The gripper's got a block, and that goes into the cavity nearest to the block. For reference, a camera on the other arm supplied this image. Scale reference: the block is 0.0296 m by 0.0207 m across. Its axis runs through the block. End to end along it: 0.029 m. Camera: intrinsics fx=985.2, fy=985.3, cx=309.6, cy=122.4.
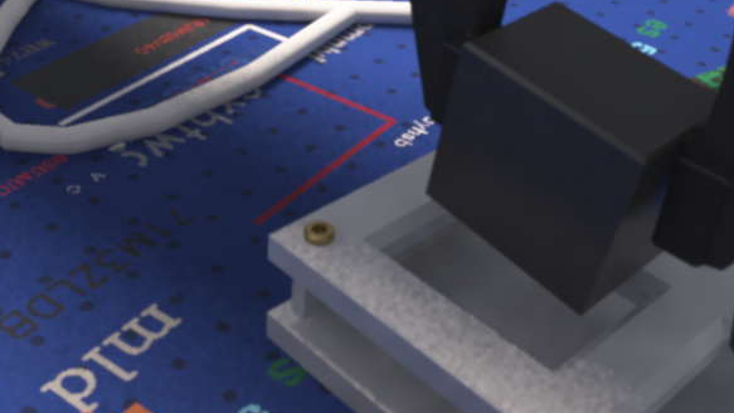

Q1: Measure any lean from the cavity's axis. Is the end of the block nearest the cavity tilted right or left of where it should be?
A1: left
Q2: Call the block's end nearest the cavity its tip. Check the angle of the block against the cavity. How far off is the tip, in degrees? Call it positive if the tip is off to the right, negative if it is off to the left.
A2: -6°
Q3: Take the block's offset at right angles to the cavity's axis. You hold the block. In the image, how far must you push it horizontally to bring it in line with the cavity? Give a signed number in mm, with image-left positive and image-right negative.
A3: +3.0 mm
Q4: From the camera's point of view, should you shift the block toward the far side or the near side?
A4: The near side
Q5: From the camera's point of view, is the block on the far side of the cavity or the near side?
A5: The far side
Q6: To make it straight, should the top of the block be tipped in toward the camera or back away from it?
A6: It should be tipped 6 degrees back away from the camera.
